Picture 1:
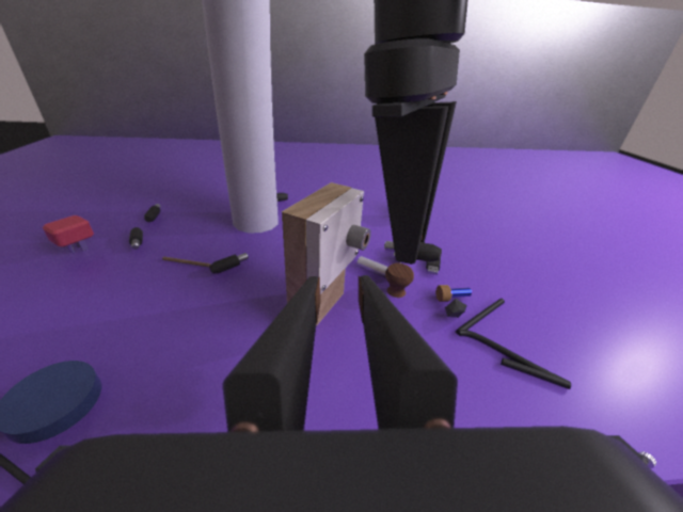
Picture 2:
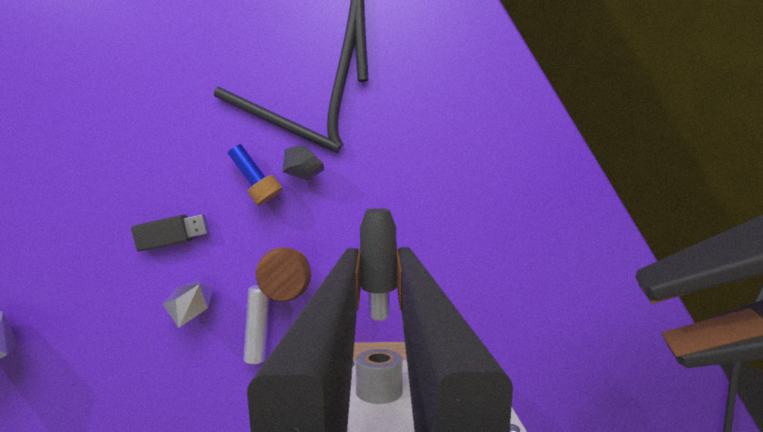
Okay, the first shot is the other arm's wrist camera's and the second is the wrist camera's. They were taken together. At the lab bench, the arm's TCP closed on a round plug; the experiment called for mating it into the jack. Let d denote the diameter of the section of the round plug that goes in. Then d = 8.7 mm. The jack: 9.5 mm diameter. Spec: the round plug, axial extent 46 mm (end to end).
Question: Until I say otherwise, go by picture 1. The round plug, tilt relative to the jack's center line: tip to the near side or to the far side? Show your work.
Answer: If it were straight, the round plug would be seen about 76° from end-on
It's seen about 72° from end-on
Its rear end leans 76 - 72 = 4° to the near side, so its tip points to the far side
Answer: Far side
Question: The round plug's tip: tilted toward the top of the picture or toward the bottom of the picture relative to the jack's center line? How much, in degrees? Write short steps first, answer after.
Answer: Tip at [385, 245]
30 mm back along its center line: [420, 251]
If it were straight, that would be at [419, 256]
The difference has a component of 4.7 px toward the top of the picture
At about 1.23 px/mm, that's 4.7 / 1.23 = 3.8 mm
Its rear end leans asin(3.8 / 30) = 7° that way, so its tip points toward the bottom of the picture
Answer: Down, 7°
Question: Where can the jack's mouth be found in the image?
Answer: [366, 239]
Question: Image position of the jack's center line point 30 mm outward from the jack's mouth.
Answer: [398, 249]
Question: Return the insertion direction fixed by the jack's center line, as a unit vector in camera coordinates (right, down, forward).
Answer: [-0.88, -0.30, 0.36]
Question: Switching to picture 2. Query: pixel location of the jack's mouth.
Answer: [379, 357]
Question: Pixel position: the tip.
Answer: [379, 317]
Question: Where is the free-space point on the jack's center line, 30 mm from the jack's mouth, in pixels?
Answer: [379, 288]
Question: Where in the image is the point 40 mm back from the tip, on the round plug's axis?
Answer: [378, 225]
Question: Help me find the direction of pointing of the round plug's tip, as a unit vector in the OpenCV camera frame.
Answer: [0.01, 0.97, 0.22]
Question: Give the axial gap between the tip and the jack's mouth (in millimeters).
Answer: 17.7 mm
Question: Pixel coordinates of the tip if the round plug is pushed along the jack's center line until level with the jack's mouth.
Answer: [379, 358]
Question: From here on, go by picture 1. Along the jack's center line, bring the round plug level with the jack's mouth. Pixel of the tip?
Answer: [366, 239]
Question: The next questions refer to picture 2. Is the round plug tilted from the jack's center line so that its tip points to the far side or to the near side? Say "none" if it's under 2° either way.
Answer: Far side
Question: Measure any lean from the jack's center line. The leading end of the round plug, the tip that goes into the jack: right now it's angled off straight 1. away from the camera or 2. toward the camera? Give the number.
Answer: 1
